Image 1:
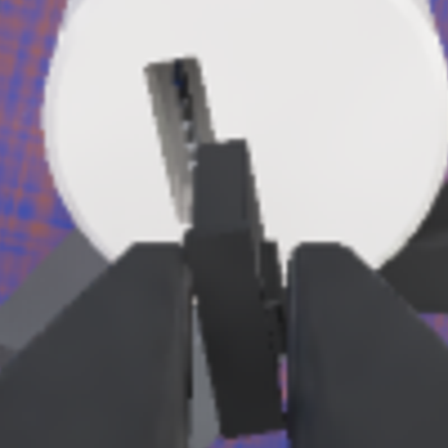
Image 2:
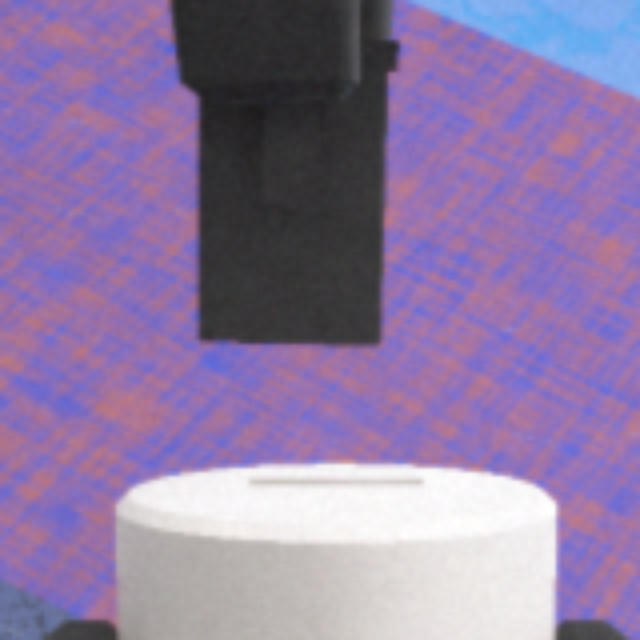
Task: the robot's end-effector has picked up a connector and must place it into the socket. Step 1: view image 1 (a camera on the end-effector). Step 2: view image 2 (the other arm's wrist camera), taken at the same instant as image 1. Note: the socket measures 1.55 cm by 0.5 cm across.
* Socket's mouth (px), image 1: (187, 141)
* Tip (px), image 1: (236, 223)
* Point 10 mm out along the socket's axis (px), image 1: (184, 182)
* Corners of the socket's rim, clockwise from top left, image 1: (142, 64), (198, 54), (232, 216), (177, 225)
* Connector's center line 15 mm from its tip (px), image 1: (235, 291)
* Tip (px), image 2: (290, 342)
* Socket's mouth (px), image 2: (334, 482)
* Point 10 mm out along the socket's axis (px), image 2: (334, 364)
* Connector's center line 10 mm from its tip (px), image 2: (292, 218)
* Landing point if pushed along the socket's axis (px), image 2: (291, 488)
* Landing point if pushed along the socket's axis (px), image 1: (236, 172)
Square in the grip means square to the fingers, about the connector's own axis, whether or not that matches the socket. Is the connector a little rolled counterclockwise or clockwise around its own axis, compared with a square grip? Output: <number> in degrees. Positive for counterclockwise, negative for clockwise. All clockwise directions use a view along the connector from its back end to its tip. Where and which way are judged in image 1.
10
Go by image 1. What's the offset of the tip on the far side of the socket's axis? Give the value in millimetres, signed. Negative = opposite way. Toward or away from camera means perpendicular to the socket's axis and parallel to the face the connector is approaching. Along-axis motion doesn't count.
3
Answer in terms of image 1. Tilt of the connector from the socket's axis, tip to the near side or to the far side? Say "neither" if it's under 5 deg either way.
neither
